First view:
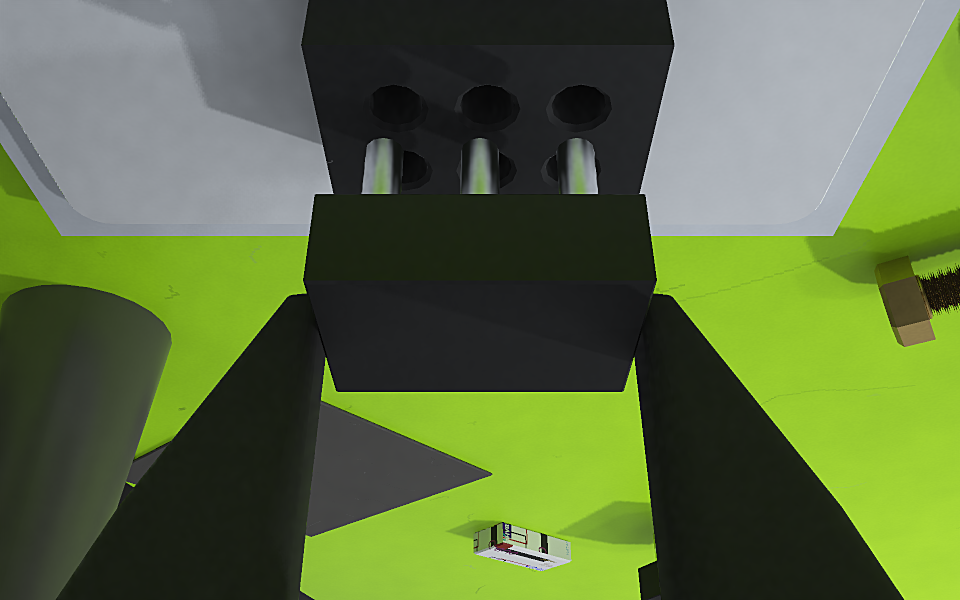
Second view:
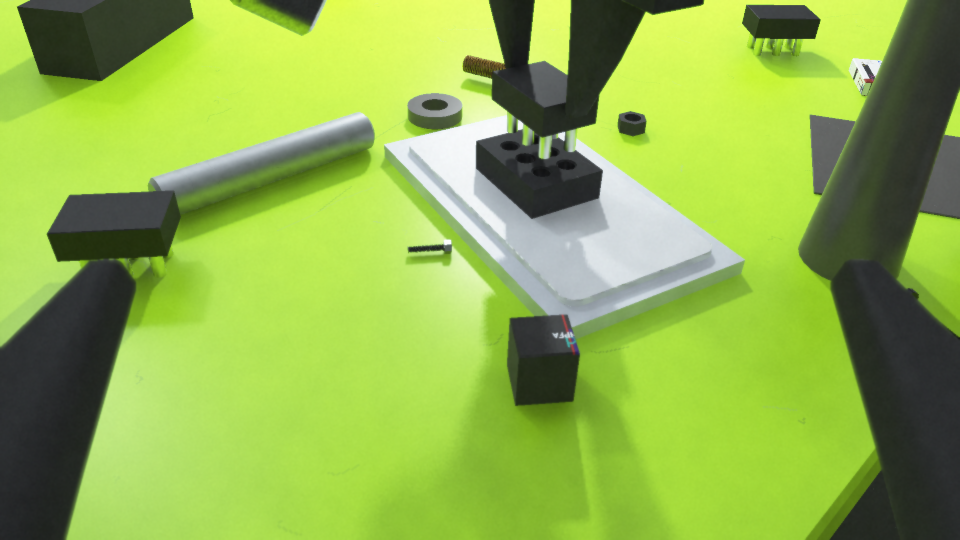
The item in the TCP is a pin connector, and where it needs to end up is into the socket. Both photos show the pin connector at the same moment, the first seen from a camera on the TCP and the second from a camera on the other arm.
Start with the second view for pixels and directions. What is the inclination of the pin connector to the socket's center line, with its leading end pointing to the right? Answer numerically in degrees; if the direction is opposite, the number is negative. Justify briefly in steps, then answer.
Leading end at x=540, y=139
20 mm back along its center line: x=543, y=93
If it were straight, that would be at x=543, y=93
The difference has a component of 0.0 px to the left
At about 2.58 px/mm, that's 0.0 / 2.58 = 0.0 mm
Its back end leans asin(0.0 / 20) = 0° that way
So: 0
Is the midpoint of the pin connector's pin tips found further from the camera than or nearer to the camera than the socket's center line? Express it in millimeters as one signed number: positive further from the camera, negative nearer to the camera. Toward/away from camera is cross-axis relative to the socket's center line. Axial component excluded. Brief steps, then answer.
The second view: leading end at x=540, y=139, socket at x=537, y=154
The first view: leading end at x=479, y=182, socket at x=486, y=141
Let g be the gap along the axis, d the offset away from the second view's camera, and s the offset to the right in the second view
s ≈ 0.5 mm
In the second view it looks 6.2 mm out along the axis: 0.88 g + 0.48 d = 6.2
In the first view it looks -1.0 mm across the axis (right is positive): 0.81 d - 0.59 s = -1.0
Solving: g = 7.5 mm, d = -0.9 mm
So: -0.9
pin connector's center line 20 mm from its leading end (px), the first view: x=479, y=310
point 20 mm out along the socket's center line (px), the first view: x=487, y=259
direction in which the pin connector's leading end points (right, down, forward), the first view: [0.00, -0.84, 0.55]
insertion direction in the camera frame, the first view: [0.00, -0.84, 0.55]
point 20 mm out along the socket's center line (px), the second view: x=541, y=110
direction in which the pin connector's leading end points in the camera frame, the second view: [-0.02, 0.80, 0.60]
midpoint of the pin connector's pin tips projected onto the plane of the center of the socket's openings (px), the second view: x=538, y=156
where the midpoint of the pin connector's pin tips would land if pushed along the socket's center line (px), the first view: x=480, y=140
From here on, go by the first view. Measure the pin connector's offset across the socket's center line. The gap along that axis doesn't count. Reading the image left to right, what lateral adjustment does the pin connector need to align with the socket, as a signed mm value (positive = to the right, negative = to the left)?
+1.0 mm
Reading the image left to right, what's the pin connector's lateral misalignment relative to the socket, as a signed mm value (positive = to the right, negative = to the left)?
-1.0 mm
